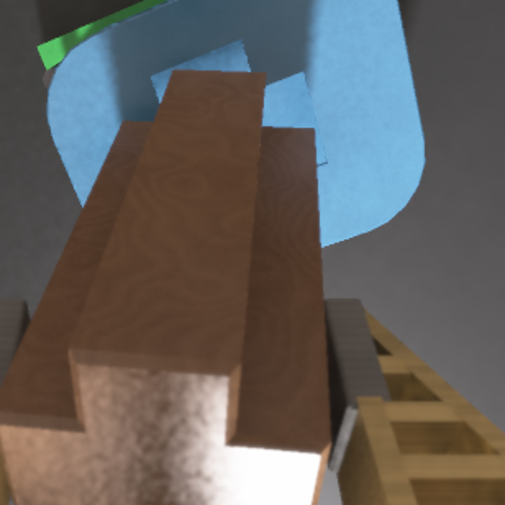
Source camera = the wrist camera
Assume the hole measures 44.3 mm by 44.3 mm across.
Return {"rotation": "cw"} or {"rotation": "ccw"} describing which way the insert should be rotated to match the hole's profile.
{"rotation": "ccw"}
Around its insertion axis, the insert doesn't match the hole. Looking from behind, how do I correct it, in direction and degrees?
Counter-clockwise by 21°
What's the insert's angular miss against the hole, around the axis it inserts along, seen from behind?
21 degrees clockwise
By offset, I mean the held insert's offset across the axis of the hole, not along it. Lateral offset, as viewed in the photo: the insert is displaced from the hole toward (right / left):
Left
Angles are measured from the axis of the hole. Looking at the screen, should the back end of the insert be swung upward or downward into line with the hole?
upward
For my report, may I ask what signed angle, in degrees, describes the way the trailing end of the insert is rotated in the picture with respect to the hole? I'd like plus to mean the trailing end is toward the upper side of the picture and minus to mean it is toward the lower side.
-13°
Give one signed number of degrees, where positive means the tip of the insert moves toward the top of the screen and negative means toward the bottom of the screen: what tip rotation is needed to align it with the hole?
-13
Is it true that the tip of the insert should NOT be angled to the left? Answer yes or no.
no
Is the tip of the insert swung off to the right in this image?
Yes.
